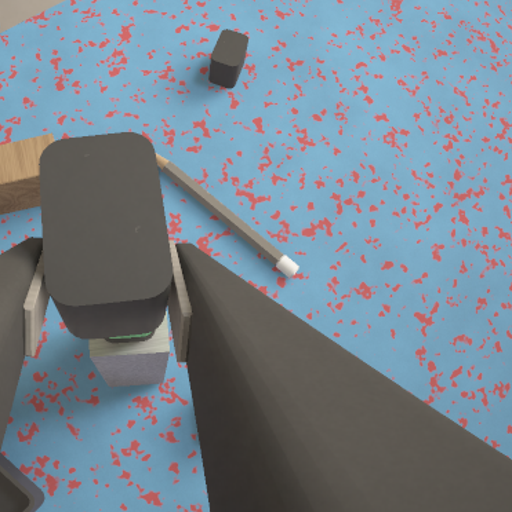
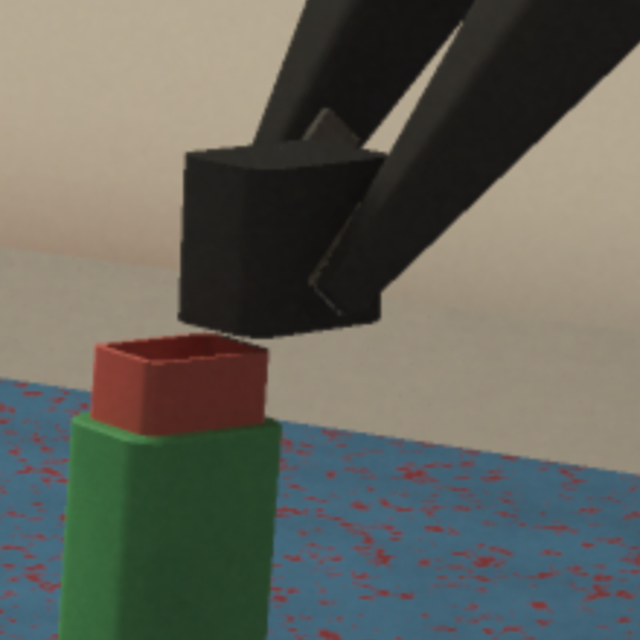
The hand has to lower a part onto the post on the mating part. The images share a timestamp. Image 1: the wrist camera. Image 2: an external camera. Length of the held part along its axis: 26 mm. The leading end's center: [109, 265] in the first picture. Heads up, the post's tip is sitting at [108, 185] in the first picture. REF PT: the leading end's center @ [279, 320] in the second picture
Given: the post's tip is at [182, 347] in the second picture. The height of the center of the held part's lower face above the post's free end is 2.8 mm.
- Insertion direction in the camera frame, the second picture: [-0.04, 0.98, 0.19]

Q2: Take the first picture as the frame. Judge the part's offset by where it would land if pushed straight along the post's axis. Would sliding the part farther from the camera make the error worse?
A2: No

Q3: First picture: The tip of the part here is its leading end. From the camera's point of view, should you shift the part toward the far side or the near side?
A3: The far side

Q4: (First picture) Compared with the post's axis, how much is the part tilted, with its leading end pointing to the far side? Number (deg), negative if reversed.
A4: -0.8

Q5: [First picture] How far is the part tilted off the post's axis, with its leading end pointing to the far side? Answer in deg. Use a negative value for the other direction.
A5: -0.8
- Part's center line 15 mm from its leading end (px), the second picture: [283, 225]

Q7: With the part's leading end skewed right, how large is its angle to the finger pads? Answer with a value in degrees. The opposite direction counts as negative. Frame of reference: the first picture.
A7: 3.2

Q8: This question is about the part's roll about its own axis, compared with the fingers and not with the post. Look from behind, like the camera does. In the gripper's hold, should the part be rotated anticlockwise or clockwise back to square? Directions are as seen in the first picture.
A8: It should be rotated clockwise by 7.7 degrees.
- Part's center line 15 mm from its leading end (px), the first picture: [106, 238]
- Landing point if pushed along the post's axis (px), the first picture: [110, 269]

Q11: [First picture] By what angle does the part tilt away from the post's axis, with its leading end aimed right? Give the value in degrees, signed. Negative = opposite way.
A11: -1.4

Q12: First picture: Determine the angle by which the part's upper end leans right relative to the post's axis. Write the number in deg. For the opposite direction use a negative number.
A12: 1.4
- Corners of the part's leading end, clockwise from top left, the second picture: [165, 319], [301, 300], [393, 321], [255, 341]
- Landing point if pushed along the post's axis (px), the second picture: [277, 337]

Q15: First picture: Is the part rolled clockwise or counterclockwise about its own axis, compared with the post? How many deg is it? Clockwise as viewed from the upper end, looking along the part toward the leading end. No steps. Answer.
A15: 2.7 degrees counterclockwise

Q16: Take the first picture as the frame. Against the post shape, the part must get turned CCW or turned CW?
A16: CW
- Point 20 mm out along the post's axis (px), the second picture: [191, 219]
